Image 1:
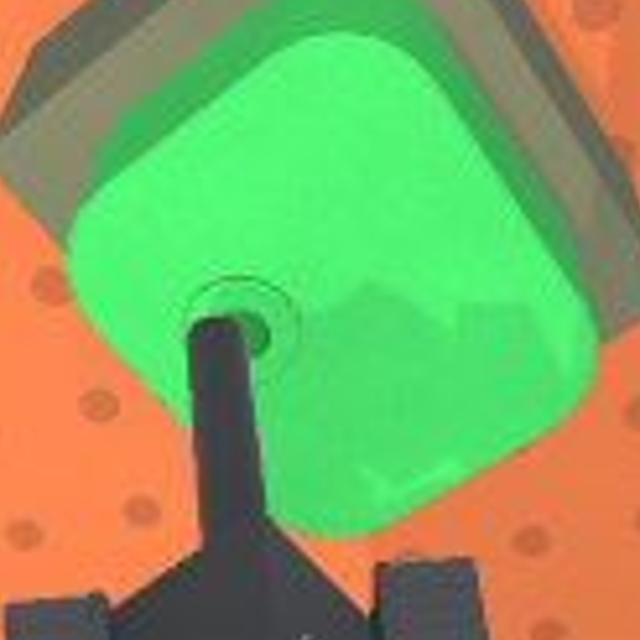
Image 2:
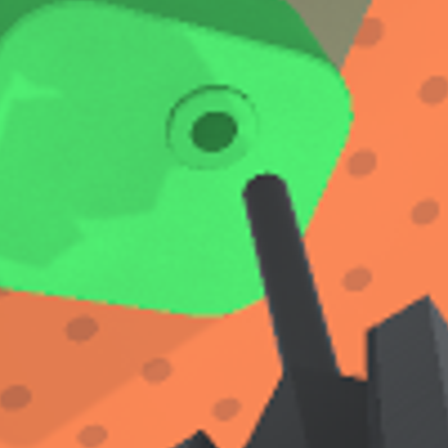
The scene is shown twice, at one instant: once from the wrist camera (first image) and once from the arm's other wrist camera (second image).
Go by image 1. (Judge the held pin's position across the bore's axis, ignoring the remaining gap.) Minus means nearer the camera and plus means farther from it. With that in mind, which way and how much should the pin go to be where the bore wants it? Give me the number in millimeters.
+4.9 mm

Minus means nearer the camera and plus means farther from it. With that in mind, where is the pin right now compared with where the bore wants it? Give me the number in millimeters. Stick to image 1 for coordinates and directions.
-4.9 mm

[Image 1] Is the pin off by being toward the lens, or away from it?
Toward the lens, 4.9 mm.

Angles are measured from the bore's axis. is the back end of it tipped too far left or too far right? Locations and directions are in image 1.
right

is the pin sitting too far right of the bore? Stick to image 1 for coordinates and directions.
no

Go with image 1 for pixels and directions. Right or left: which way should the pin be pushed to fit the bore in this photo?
It should be pushed to the right.

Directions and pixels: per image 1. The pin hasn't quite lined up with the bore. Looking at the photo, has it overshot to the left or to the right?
It has overshot to the left.
